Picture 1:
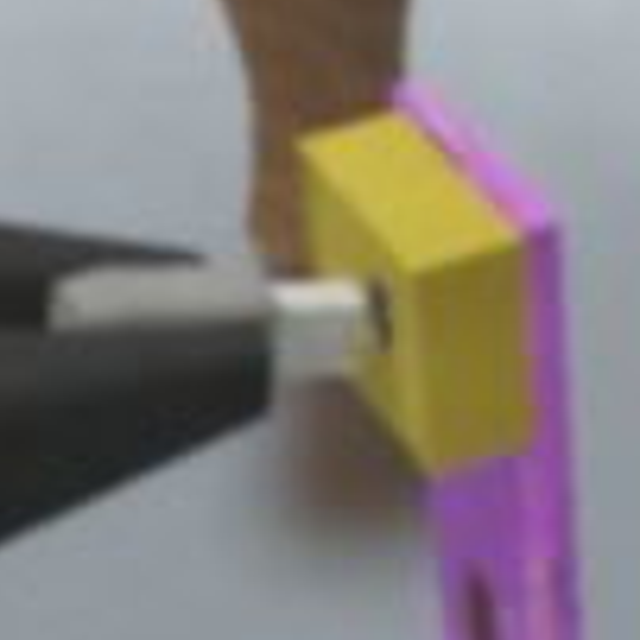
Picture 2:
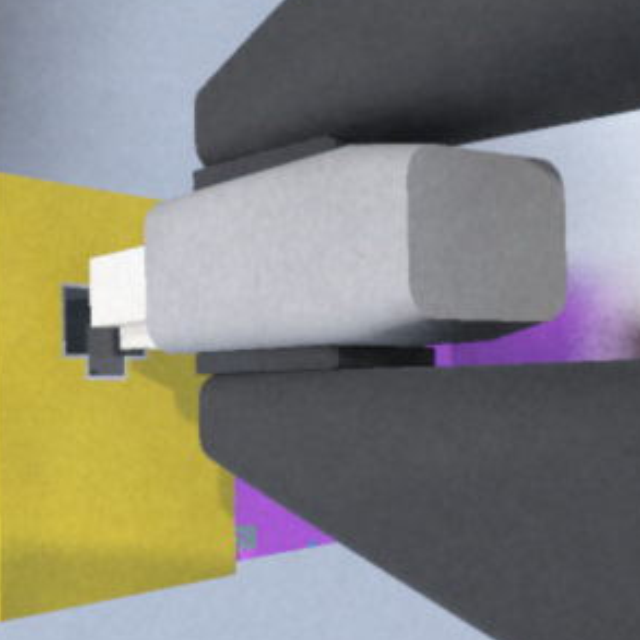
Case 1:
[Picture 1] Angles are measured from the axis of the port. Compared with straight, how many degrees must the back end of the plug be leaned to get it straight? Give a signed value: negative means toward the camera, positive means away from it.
+9.3°
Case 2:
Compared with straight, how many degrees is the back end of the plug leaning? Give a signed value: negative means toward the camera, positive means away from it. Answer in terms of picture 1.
-9.3°
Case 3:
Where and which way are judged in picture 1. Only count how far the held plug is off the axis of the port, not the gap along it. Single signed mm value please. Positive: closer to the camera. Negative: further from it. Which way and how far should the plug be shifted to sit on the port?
-2.6
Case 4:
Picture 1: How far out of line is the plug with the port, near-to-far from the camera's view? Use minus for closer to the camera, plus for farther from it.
-2.6 mm
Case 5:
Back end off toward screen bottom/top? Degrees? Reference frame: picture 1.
Toward screen top, 12.9°
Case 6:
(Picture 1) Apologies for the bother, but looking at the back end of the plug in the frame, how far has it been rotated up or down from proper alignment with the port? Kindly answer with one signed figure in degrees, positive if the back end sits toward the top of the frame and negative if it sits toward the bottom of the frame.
+12.9°
